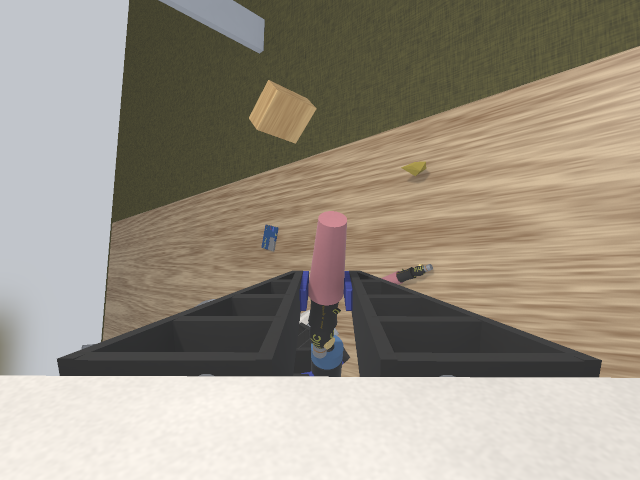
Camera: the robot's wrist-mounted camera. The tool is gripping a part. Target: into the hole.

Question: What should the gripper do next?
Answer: Tilt the part's rear end 2° left, pivoting on its tip. Move the part 3.1 mm right and 4.1 mm away from the camera. Then slide it straight in.
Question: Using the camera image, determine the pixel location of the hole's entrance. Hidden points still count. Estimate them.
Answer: (327, 346)
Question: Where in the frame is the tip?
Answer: (319, 352)
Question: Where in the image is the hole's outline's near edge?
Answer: (327, 352)
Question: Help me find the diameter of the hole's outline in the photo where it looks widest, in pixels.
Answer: 15
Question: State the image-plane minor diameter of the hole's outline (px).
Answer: 12
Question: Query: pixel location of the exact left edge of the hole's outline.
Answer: (320, 345)
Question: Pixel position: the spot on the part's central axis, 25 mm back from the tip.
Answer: (323, 311)
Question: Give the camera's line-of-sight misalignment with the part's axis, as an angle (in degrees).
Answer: 37
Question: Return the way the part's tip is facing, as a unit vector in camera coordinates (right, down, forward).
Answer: [-0.06, 0.80, 0.60]
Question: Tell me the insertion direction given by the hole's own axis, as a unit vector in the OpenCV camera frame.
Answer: [-0.02, 0.80, 0.60]
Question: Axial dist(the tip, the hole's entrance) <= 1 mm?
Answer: yes
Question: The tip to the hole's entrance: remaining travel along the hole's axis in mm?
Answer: 0.7 mm
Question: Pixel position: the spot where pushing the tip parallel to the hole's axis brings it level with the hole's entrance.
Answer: (319, 353)
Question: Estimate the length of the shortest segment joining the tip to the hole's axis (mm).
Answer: 5.1
